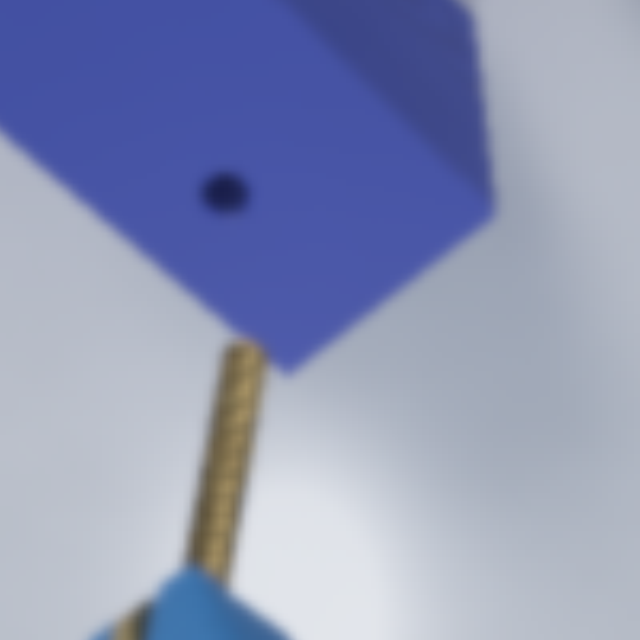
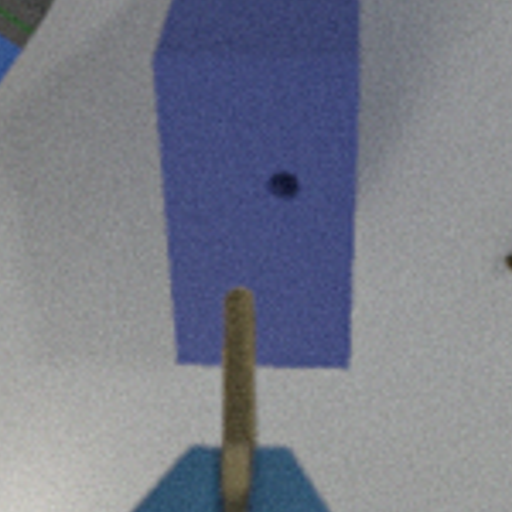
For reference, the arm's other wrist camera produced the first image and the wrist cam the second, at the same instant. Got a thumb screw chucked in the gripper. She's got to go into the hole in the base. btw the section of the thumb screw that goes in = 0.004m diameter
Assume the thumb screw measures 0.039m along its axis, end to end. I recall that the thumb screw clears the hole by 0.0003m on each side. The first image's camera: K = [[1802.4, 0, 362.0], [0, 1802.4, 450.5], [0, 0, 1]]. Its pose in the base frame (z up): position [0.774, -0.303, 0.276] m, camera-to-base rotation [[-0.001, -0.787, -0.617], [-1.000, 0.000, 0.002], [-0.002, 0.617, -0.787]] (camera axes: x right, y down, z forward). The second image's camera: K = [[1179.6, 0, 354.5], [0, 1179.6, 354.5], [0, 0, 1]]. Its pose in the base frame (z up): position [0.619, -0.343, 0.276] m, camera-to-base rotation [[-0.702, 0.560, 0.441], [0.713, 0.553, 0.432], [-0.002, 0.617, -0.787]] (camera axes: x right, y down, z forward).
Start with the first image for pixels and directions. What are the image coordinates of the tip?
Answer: (245, 356)
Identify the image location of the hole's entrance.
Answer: (225, 196)
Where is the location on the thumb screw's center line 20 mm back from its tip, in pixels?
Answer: (215, 524)
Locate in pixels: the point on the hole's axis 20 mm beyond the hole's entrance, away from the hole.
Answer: (211, 313)
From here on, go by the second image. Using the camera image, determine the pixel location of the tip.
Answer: (239, 298)
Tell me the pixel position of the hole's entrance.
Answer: (283, 187)
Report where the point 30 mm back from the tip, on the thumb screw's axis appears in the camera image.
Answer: (239, 465)
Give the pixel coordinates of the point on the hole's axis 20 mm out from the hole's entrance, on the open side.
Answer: (275, 263)
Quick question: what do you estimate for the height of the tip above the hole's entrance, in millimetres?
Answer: 29 mm
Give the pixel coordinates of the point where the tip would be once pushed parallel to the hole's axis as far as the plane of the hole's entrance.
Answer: (255, 180)
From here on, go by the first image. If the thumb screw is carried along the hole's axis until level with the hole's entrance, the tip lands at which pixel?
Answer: (262, 176)
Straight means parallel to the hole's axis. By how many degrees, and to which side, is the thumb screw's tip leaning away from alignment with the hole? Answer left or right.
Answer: 3 degrees, right
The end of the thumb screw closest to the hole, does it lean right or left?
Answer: It leans right.
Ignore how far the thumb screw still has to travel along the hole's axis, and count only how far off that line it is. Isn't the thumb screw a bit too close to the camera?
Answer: Yes
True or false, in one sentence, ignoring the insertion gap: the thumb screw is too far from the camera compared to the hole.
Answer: False, it is not too far from the camera.
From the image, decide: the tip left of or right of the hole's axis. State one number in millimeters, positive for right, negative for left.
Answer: 3
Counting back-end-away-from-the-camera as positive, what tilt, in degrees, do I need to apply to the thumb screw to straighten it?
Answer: -3 degrees
